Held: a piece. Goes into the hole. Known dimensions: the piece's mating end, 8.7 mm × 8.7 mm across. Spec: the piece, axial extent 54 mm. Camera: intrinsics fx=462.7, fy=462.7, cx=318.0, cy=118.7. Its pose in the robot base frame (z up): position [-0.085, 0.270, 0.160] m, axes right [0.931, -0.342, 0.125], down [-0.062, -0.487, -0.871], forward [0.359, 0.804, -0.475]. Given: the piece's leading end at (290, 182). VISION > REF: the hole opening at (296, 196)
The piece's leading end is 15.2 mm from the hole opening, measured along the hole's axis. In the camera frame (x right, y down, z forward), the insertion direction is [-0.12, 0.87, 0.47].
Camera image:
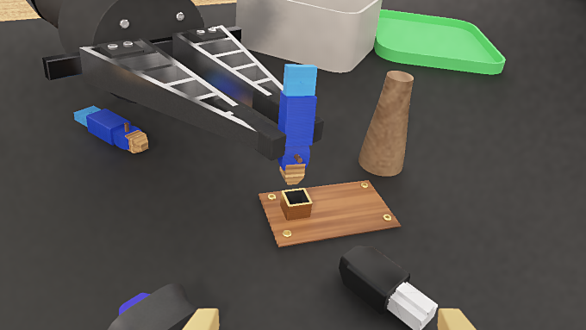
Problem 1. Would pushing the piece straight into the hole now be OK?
Not yet. Tilt the piece's tail end 10 deg toward the camera, pivoting on its leading end. Move the piece 4 mm right and 9 mm away from the camera. Then push it straight in.
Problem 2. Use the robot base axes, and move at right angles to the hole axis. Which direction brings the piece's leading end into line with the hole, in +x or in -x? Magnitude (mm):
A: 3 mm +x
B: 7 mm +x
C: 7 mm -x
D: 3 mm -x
B
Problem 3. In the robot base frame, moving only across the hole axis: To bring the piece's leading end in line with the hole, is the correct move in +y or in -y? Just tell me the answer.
+y
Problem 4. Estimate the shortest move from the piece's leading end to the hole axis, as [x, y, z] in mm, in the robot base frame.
[6.8, 7.3, 0.0]
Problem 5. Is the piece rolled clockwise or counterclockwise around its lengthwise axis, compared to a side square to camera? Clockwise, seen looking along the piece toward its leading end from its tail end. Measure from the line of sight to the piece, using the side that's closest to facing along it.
counterclockwise
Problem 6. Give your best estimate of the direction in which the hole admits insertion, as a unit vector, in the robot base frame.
[0.00, 0.00, -1.00]
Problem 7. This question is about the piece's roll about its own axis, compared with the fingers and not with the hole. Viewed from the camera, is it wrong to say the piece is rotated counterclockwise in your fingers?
Yes
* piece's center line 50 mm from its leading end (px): (300, 74)
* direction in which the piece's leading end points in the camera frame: [-0.10, 0.94, 0.31]
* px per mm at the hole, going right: 2.1
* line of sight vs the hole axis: 52 deg
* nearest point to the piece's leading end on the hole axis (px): (300, 171)
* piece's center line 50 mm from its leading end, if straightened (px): (302, 81)
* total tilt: 10 deg
